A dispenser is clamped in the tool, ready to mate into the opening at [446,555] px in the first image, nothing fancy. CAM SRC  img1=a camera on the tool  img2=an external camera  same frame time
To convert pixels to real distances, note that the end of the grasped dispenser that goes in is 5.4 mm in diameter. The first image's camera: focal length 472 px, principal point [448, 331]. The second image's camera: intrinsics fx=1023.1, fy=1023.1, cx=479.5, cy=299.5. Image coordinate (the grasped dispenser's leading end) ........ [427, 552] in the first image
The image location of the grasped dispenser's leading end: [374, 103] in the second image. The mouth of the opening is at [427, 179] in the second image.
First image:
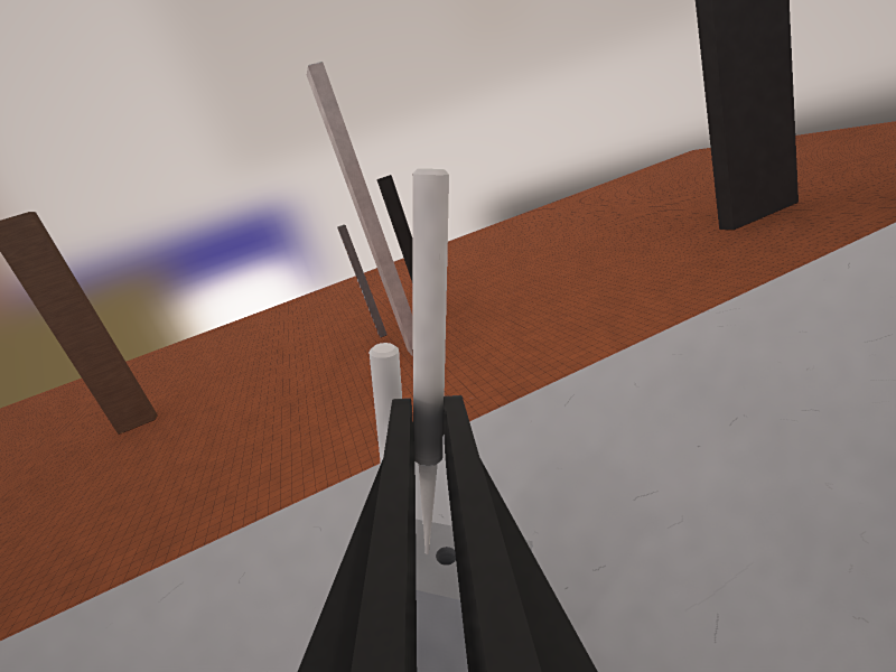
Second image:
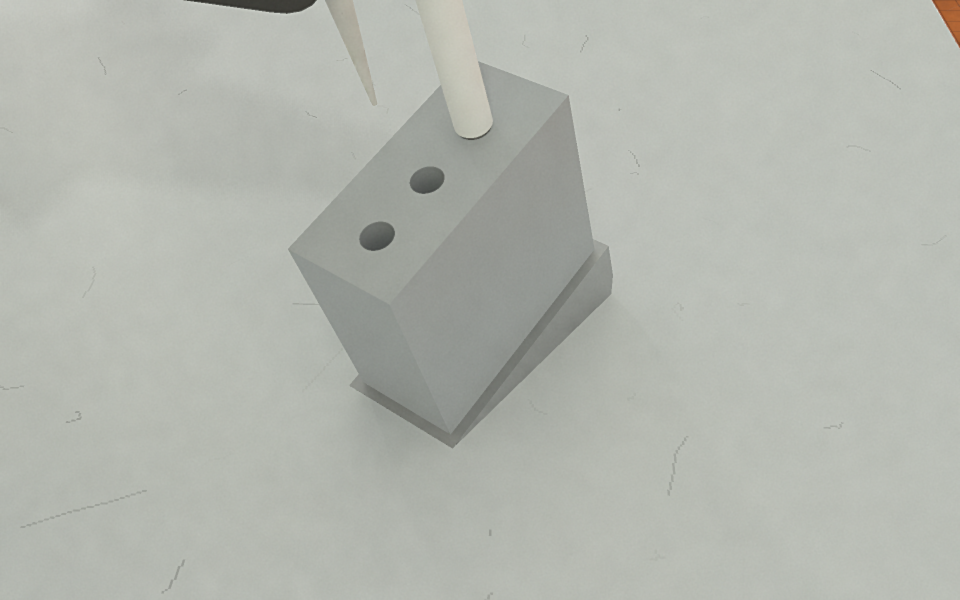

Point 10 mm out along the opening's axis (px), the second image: [414, 145]
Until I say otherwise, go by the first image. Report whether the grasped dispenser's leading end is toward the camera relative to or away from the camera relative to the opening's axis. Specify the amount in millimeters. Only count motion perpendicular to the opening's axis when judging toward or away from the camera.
Toward, 9.9 mm
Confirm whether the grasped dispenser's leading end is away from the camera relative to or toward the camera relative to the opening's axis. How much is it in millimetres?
Toward, 9.9 mm
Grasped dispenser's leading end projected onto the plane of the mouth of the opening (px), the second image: [392, 151]
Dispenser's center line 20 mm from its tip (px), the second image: [348, 27]
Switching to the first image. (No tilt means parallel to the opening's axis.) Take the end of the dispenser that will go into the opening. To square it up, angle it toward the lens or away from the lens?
Away from the lens
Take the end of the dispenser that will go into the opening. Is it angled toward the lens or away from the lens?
Toward the lens
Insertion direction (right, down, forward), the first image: [0.02, 0.91, 0.42]
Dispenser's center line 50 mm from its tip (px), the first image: [428, 405]
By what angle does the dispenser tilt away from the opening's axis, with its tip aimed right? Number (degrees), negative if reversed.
-3
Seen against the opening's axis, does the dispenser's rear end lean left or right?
Right
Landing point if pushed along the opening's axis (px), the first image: [428, 584]
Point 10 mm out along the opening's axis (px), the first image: [445, 533]
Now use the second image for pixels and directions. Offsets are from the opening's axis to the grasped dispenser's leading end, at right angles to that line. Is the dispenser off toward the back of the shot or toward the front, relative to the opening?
Toward the back
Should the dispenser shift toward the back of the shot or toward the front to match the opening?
Toward the front
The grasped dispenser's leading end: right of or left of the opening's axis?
Left
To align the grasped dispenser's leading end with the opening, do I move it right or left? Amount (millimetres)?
Right, 4.5 mm
